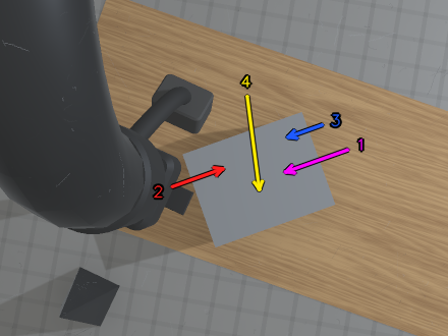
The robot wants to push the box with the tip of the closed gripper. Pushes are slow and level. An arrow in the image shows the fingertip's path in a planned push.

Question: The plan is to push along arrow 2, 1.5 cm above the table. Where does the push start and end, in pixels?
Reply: From (172, 186) to (222, 168)

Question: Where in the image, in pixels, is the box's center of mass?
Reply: (258, 179)

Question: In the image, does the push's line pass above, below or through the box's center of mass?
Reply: Above it

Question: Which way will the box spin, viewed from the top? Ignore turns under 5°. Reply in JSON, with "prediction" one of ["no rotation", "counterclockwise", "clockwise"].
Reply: {"prediction": "clockwise"}
